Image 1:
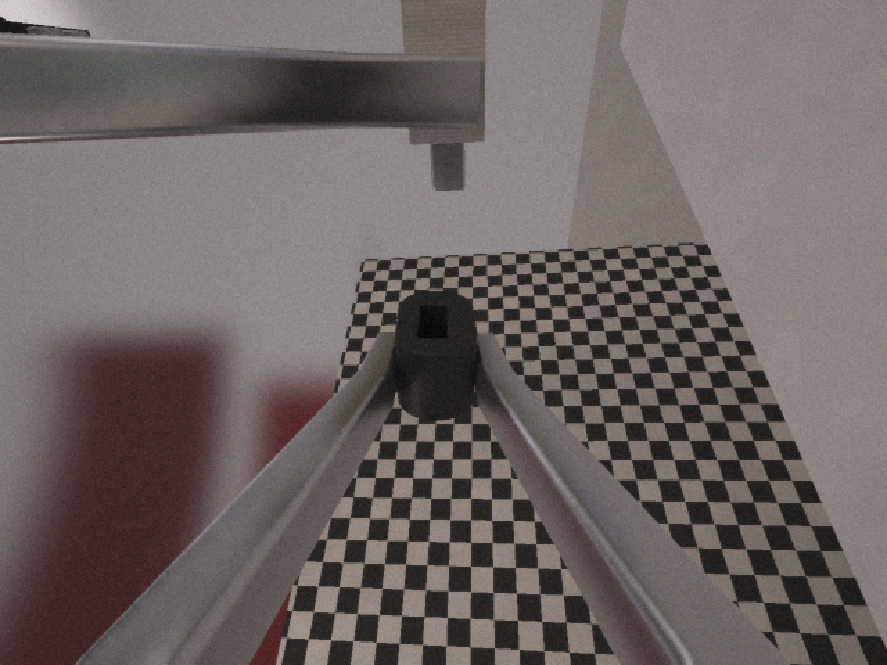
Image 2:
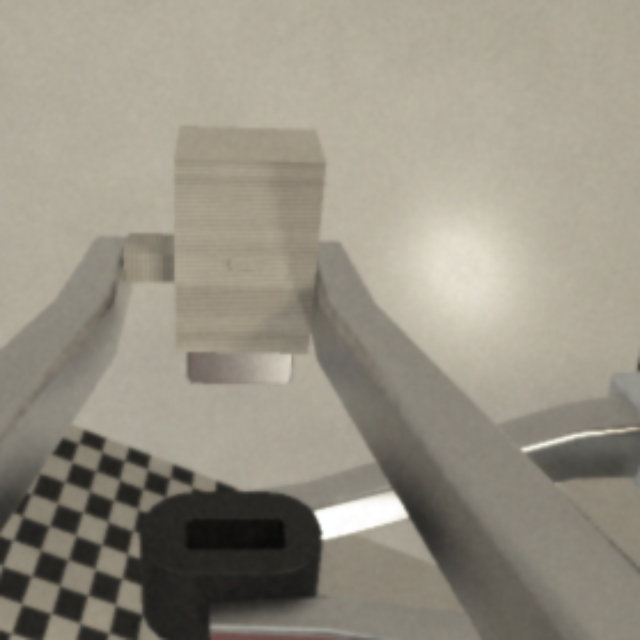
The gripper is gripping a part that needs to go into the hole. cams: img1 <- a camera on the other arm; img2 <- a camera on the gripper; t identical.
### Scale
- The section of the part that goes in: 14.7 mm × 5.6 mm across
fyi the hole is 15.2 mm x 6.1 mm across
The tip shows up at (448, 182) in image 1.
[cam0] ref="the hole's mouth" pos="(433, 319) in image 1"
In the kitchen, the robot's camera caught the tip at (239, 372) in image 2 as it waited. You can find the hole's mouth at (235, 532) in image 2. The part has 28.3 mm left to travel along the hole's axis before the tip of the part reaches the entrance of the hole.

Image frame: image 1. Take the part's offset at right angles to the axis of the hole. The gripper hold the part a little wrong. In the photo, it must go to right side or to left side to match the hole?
Left side
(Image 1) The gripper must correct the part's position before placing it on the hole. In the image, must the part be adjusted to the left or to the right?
To the left
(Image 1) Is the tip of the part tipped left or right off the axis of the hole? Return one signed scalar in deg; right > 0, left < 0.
3
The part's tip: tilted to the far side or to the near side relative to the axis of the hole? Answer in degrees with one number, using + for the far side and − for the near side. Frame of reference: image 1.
0
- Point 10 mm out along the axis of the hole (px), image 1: (433, 276)
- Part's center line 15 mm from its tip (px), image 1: (445, 88)
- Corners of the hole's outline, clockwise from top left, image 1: (419, 303), (446, 303), (448, 337), (417, 337)
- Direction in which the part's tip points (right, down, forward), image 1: [0.03, 0.87, 0.50]
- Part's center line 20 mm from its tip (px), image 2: (244, 249)
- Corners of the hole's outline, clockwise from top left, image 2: (187, 517), (282, 517), (285, 547), (186, 548)
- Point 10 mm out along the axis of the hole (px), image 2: (237, 483)
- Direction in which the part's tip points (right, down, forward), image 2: [-0.04, 0.88, 0.47]
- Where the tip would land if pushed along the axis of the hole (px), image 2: (233, 519)
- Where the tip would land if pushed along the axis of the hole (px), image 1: (445, 319)
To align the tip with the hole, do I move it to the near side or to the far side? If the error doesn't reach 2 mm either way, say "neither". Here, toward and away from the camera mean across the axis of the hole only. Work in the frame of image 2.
Near side
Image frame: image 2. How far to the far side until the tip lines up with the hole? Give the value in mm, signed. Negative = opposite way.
-3
